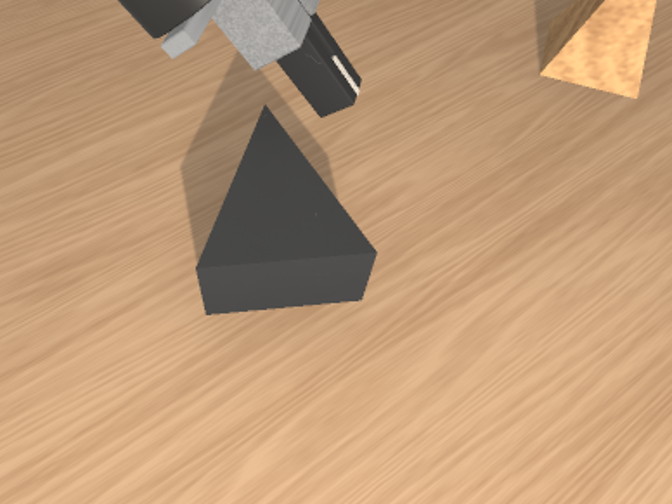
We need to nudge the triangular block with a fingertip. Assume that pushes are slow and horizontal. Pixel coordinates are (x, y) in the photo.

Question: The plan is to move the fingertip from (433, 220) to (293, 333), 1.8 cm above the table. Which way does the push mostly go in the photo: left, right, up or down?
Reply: left

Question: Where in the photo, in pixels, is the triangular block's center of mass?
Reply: (278, 229)

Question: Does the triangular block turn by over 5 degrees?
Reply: Yes.
